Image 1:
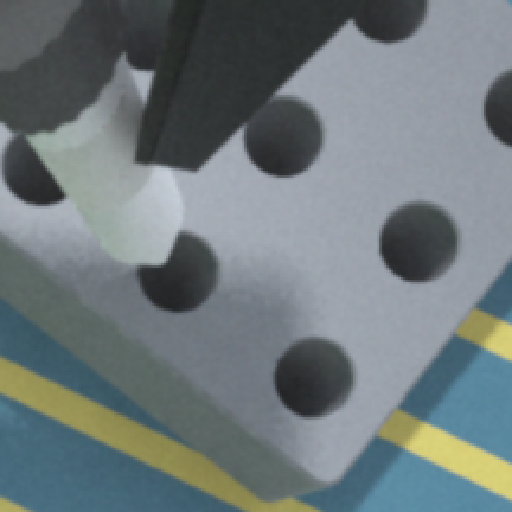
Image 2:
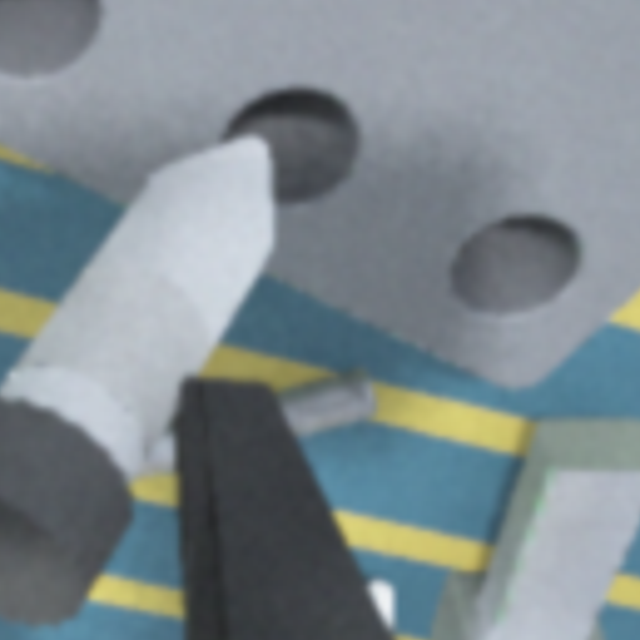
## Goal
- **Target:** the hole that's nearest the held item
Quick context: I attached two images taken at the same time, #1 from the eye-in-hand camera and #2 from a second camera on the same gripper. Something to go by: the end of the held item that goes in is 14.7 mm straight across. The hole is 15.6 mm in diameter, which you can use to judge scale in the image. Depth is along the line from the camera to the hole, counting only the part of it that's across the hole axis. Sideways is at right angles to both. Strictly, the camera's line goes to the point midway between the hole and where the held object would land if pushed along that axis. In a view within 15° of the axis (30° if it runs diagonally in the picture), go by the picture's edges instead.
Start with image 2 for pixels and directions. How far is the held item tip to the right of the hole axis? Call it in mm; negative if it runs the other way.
-3.9

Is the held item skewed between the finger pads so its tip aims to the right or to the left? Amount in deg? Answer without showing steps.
26 degrees right

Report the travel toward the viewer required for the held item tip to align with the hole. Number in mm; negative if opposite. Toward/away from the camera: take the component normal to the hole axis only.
-2.5

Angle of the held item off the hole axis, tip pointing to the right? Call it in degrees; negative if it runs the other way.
26
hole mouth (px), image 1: [178, 271]
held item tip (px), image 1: [159, 255]
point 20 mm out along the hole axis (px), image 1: [208, 213]
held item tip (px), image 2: [253, 150]
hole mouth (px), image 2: [289, 151]
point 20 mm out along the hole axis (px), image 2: [310, 260]
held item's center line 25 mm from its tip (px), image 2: [162, 289]
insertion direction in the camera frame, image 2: [0.02, -0.72, 0.69]
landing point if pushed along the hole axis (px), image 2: [251, 140]
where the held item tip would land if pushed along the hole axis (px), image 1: [156, 261]

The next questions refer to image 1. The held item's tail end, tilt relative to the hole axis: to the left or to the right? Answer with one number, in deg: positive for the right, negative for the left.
-24

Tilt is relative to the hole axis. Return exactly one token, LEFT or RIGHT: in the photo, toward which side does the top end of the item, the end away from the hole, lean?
LEFT
